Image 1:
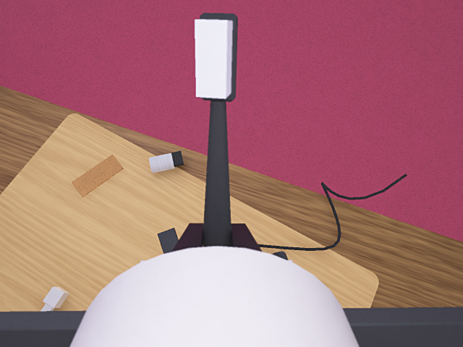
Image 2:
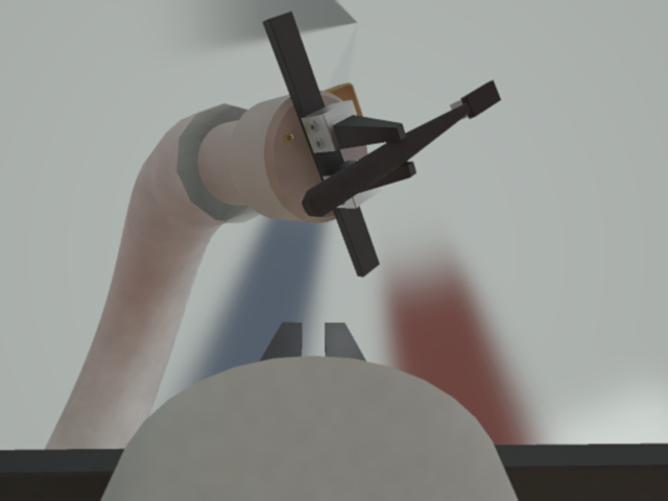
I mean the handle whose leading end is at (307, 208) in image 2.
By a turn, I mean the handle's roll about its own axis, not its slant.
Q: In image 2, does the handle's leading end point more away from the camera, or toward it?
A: Toward
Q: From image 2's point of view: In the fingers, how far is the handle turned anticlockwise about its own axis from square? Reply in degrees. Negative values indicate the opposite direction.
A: 12
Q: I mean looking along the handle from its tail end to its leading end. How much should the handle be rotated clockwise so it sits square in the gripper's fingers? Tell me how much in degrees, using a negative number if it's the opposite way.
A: -12
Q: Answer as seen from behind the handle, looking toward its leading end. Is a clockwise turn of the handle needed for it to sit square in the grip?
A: No
